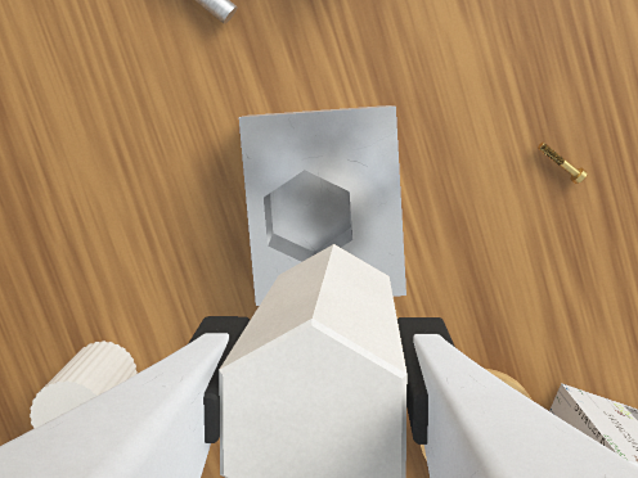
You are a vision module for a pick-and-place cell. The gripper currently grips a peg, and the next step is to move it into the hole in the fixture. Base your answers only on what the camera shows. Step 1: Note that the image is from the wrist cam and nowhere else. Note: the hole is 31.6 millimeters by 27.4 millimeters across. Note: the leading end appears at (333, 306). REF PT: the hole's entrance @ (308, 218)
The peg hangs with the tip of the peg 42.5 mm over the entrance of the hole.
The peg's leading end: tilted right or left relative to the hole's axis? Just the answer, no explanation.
right
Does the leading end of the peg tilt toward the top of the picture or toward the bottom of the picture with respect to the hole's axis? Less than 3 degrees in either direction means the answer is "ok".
down
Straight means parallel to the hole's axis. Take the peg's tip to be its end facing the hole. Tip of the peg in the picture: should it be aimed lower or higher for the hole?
higher
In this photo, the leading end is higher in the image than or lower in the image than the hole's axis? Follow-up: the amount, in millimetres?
12.9 mm lower
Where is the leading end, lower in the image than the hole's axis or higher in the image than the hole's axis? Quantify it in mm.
12.9 mm lower
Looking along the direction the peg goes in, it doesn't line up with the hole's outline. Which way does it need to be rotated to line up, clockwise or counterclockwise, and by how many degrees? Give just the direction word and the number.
counterclockwise 4
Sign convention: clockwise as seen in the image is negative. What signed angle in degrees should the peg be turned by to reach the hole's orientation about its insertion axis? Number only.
4
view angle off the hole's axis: 13 degrees
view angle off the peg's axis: 17 degrees
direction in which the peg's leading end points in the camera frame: [0.05, -0.05, 1.00]
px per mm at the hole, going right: 3.1
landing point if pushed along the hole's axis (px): (333, 258)
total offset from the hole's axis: 15.2 mm
